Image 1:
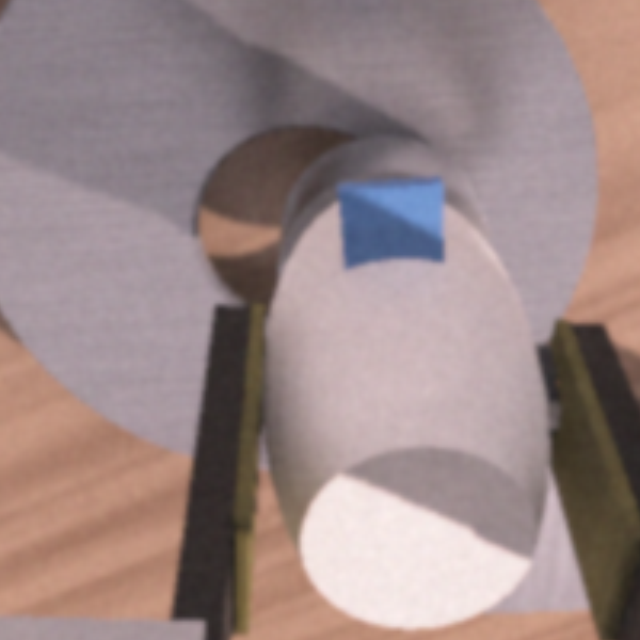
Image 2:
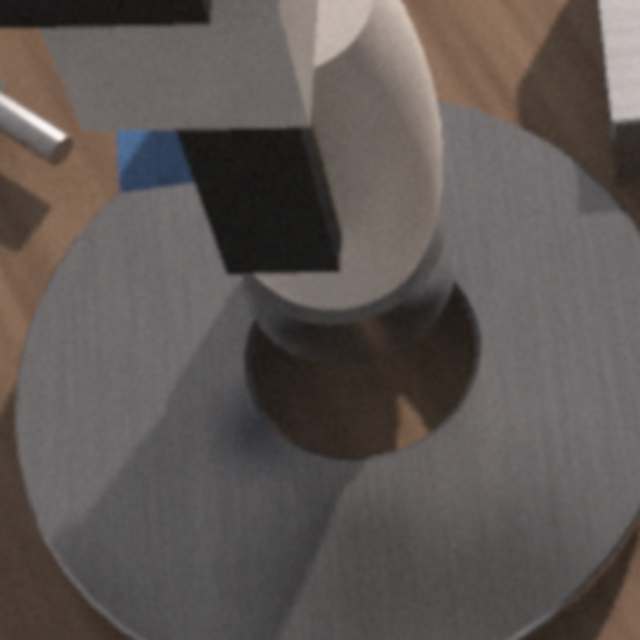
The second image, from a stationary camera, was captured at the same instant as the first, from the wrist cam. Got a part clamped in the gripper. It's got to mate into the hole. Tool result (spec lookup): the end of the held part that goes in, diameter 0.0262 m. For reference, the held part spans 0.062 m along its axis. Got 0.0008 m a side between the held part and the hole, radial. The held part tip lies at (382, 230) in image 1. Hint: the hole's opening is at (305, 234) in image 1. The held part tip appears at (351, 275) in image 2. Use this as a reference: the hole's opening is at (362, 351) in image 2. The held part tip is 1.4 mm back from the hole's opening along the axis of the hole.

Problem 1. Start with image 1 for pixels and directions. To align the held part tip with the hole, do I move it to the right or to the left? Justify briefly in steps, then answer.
Tip at (382, 230), hole at (305, 234)
Gap along the axis ≈ 1.4 mm
Pushed straight in, it lands at (382, 226)
Its miss has a component of 76.9 px to the right
Scale that way ≈ 7.69 px/mm
Offset = 76.9 / 7.69 = 10.0 mm
So: left
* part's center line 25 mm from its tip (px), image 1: (394, 327)
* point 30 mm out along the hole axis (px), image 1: (304, 353)
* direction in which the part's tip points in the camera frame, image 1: [-0.05, -0.58, 0.81]
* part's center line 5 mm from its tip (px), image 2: (346, 256)
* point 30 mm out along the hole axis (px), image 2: (330, 233)
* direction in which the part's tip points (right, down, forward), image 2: [0.00, 0.51, 0.86]
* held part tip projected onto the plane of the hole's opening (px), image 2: (352, 281)

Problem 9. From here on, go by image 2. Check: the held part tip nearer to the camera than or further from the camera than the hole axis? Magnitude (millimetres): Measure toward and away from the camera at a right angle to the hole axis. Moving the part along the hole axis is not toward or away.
10.0 mm further

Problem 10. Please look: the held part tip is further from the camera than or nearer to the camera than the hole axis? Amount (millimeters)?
10.0 mm further
